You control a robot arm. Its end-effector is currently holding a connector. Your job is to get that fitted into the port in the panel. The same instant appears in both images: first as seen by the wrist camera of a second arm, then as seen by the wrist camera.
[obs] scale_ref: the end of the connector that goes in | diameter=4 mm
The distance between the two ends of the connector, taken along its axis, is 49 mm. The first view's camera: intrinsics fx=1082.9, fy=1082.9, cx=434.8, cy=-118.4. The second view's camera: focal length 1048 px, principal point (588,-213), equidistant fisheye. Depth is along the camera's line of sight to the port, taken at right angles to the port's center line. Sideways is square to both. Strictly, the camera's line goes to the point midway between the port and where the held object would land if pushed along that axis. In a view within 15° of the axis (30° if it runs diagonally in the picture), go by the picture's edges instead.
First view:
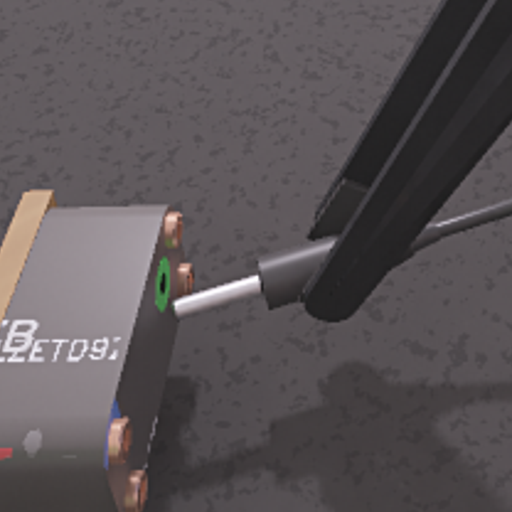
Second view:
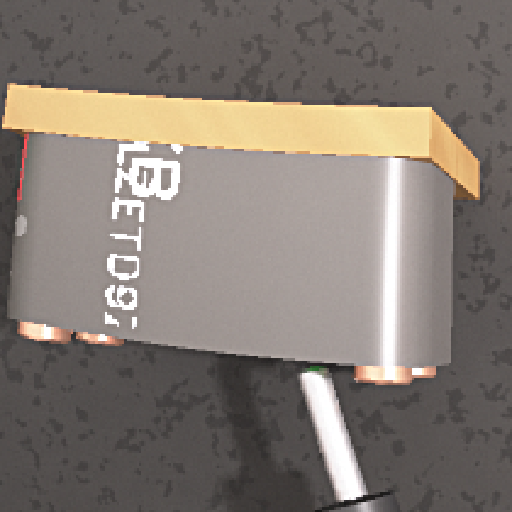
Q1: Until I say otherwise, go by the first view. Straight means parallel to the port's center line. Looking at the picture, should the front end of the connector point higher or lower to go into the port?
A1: higher

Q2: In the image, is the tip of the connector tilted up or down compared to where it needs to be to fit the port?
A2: down

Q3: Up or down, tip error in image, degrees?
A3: Down 15°

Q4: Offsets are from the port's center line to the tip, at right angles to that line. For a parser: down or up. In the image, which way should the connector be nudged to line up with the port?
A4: up

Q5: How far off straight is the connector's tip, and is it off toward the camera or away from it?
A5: 11°, toward the camera

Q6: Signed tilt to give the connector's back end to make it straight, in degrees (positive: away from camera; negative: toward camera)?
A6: -11°

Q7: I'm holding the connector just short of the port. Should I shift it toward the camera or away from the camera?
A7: I should shift it toward the camera.

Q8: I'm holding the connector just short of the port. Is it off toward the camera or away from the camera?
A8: It's off away from the camera.

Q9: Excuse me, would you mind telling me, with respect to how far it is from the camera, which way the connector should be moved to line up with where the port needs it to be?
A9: Nearer the camera
